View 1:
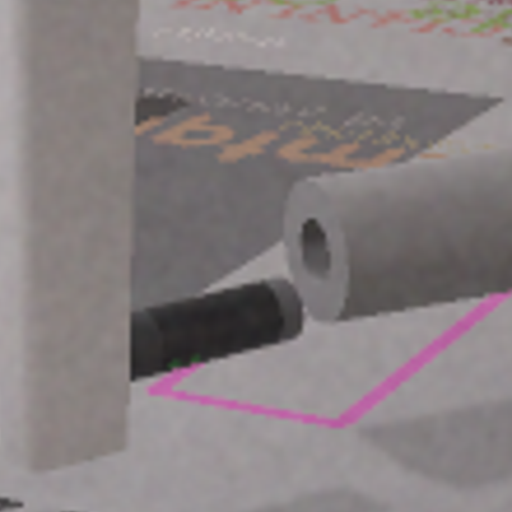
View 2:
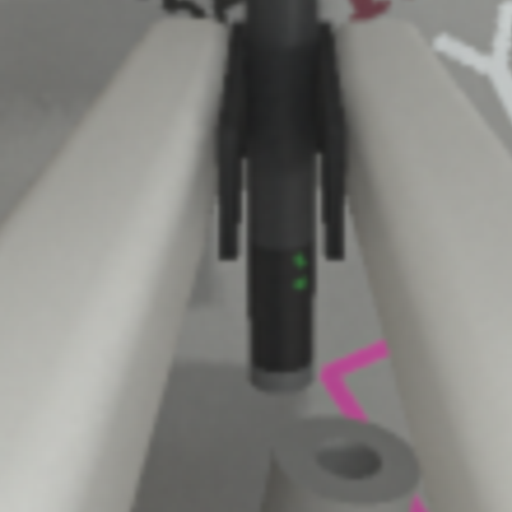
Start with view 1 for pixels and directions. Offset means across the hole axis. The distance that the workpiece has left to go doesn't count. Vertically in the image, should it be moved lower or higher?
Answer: Higher

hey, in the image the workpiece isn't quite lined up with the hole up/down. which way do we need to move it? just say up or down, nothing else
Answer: up

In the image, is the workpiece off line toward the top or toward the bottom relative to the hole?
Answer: Toward the bottom

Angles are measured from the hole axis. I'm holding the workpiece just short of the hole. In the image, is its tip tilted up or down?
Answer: Up

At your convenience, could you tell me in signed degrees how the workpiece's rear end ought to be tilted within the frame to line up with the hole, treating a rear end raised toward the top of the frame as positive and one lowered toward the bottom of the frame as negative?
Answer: +3°

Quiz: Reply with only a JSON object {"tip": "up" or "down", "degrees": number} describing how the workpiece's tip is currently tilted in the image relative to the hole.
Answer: {"tip": "up", "degrees": 3}

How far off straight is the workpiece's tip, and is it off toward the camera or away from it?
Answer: 9°, away from the camera

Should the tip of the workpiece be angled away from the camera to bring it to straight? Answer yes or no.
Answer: no

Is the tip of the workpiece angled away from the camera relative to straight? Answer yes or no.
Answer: yes

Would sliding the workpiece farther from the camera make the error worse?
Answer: No
